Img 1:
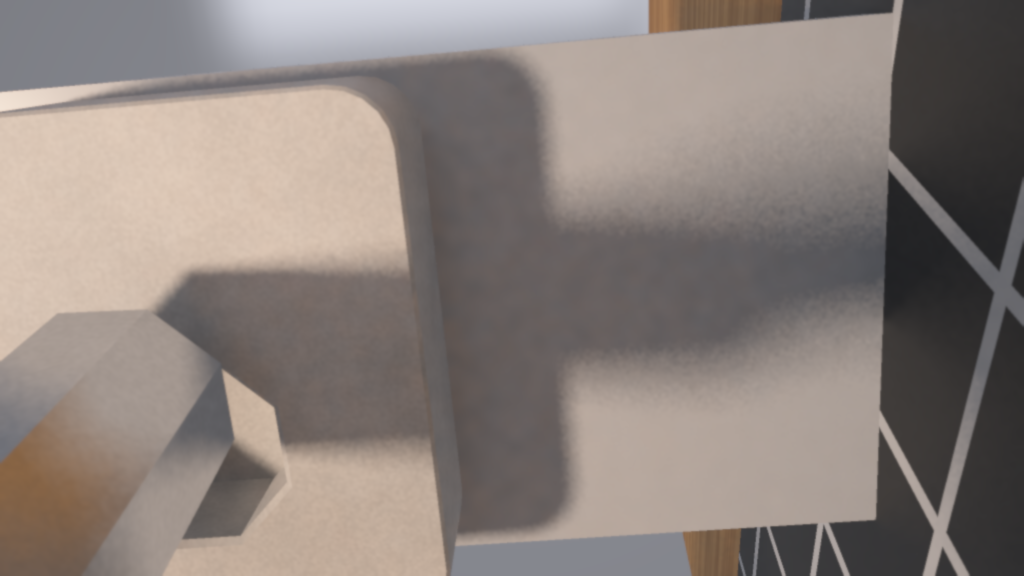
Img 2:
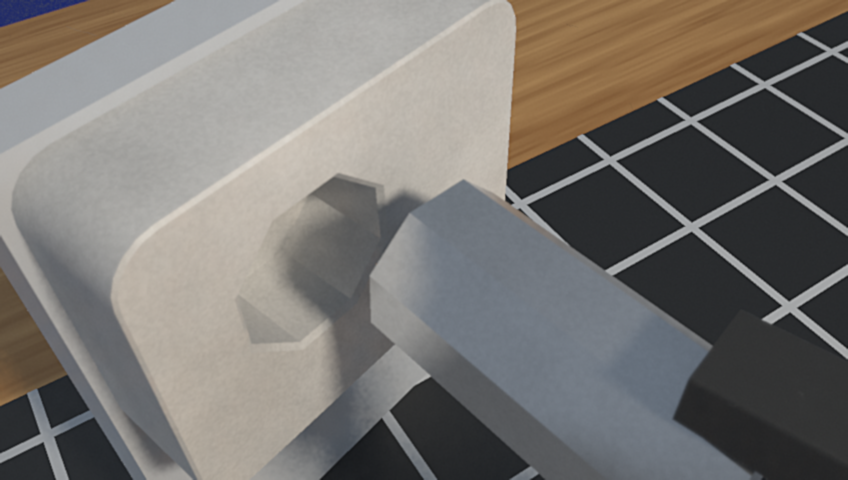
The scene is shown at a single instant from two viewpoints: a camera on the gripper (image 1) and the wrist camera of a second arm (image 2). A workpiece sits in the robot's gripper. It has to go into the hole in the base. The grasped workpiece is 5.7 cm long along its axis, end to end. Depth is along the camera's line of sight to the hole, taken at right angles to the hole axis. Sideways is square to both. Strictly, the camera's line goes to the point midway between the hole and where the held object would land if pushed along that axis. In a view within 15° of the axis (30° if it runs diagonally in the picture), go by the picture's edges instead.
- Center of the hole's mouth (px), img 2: [319, 266]
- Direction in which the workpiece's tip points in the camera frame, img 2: [-0.69, -0.54, 0.49]
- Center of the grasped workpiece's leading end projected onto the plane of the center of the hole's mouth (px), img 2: [377, 221]
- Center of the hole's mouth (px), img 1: [180, 455]
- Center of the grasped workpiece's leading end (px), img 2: [433, 256]
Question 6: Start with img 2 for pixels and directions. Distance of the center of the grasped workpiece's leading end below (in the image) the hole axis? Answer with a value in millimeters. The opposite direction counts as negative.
-11.7
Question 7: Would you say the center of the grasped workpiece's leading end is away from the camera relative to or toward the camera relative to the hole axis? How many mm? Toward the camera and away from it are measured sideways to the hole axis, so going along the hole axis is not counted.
Away, 7.1 mm
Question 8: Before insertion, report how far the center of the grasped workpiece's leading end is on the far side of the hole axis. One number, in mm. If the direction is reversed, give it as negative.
7.1
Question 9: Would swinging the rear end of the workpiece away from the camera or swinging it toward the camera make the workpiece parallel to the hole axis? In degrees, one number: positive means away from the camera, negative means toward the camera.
1
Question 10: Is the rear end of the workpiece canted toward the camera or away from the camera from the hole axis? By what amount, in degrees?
Toward, 1°
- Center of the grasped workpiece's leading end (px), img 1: [124, 406]
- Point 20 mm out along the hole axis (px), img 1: [120, 527]
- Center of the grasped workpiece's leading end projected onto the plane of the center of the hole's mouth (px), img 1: [163, 370]
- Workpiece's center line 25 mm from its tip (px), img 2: [550, 348]
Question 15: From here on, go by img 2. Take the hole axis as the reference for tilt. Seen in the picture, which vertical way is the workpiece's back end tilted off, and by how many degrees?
Down, 6°
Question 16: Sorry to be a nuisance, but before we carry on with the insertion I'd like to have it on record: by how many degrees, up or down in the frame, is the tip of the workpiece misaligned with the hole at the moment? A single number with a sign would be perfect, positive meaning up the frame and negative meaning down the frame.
+6°
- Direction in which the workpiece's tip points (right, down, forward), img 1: [-0.01, -0.37, 0.93]
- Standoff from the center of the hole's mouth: 12.7 mm
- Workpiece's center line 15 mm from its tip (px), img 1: [73, 470]
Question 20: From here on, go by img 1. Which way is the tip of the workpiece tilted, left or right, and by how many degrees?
Left, 5 degrees
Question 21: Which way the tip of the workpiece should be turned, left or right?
It should be turned to the right.
